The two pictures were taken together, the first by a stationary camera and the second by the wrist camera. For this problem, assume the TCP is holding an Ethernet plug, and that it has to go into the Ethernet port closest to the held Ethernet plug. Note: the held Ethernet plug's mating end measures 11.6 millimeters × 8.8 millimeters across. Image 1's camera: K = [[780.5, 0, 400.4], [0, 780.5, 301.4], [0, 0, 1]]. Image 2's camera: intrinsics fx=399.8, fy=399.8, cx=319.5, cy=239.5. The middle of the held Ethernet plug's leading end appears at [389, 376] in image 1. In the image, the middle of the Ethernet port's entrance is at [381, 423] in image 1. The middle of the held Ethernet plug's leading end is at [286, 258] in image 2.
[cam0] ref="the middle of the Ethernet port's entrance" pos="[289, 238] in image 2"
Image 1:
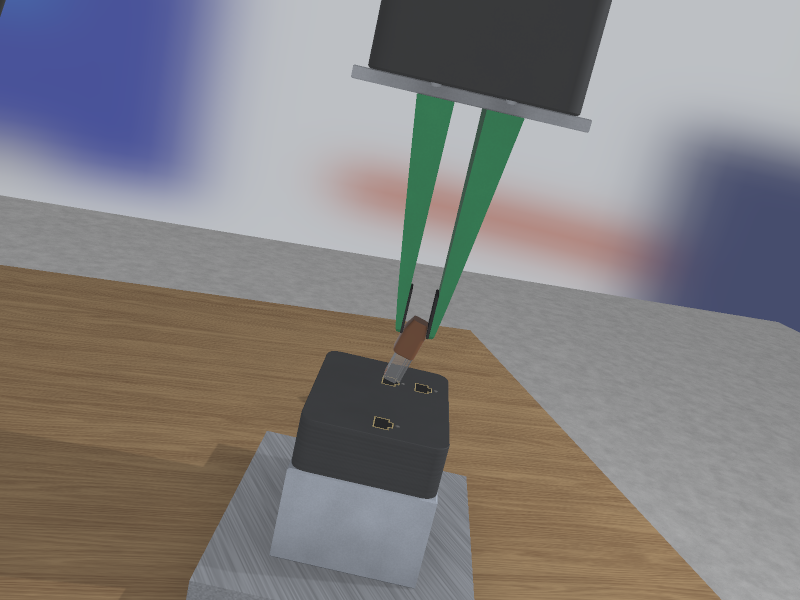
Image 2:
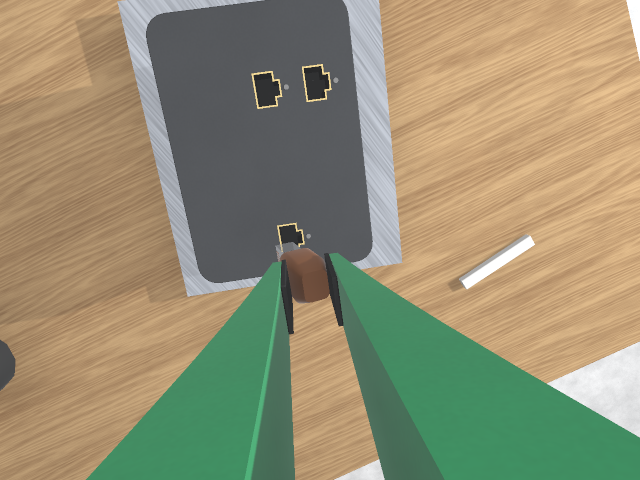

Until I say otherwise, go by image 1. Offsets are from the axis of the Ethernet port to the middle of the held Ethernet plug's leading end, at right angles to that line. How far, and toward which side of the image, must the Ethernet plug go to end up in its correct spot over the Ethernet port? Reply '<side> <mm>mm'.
right 1.3mm
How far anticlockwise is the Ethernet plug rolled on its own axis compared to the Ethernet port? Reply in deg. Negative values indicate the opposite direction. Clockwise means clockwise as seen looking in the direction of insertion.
0
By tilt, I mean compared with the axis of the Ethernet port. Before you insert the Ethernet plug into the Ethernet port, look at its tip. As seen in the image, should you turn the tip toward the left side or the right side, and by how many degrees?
The right side, 15 degrees
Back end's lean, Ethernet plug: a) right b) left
a
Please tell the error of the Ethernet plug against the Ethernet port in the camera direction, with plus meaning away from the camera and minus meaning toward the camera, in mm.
-0.7 mm
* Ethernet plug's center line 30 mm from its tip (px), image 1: [417, 327]
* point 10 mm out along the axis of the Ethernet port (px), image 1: [385, 405]
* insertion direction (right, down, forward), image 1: [-0.22, 0.94, 0.26]
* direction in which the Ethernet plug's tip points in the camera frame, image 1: [-0.47, 0.85, 0.26]
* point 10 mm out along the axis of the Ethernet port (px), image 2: [289, 244]
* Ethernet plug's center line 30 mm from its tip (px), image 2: [311, 282]
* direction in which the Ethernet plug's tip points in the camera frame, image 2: [-0.34, -0.20, 0.92]
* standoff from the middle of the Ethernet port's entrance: 26.3 mm
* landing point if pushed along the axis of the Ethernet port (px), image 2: [286, 240]
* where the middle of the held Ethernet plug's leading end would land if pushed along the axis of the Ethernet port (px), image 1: [378, 423]
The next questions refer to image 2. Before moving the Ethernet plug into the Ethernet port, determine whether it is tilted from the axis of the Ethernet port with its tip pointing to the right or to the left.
left
